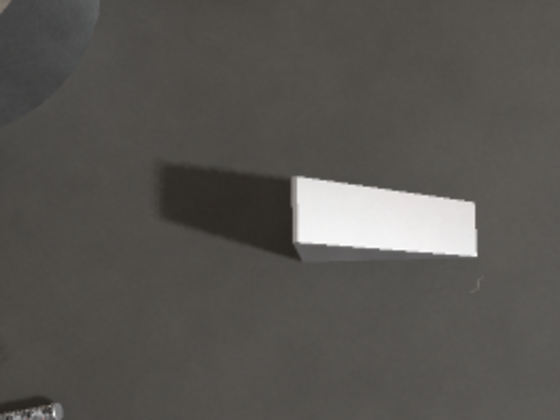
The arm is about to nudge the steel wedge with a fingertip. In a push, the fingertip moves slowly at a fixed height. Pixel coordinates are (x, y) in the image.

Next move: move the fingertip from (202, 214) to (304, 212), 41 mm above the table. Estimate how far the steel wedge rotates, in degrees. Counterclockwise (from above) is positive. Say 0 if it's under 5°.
0
